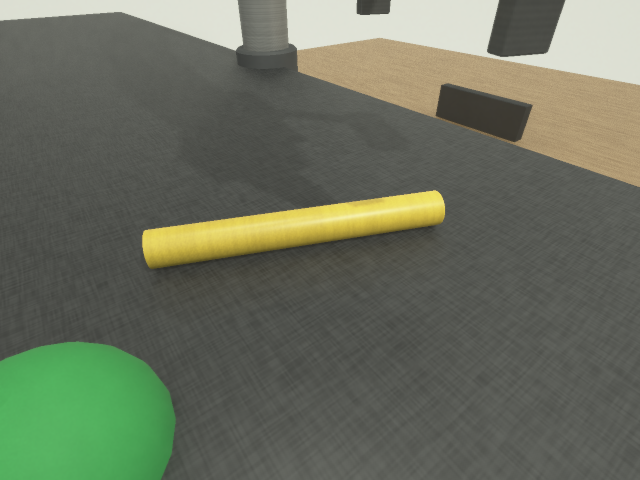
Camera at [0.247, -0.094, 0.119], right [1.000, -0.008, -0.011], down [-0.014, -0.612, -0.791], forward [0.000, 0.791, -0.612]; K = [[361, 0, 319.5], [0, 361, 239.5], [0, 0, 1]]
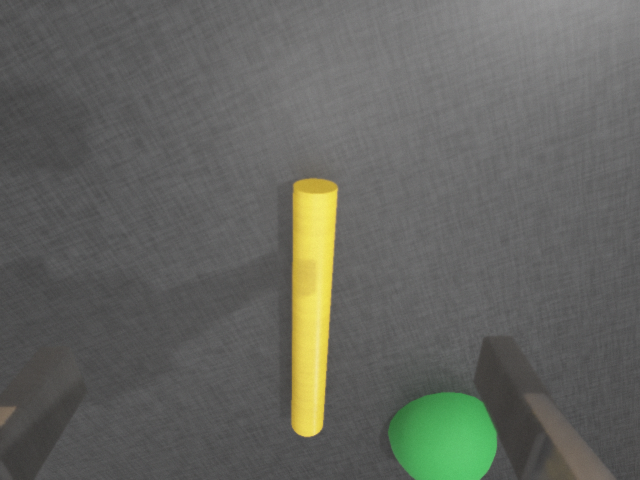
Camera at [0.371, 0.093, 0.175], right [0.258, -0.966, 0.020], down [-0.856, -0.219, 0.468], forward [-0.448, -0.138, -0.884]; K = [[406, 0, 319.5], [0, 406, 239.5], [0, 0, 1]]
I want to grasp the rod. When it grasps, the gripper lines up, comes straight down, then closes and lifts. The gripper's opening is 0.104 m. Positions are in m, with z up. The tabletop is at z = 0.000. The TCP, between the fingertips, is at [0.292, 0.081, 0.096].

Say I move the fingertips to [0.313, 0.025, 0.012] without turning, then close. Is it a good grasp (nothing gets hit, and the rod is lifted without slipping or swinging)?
No.

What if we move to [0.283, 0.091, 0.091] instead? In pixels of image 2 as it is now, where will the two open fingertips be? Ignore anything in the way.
[53, 373] and [425, 363]

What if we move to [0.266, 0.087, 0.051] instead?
[124, 327] and [392, 321]

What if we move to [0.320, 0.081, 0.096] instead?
[79, 284] and [527, 274]
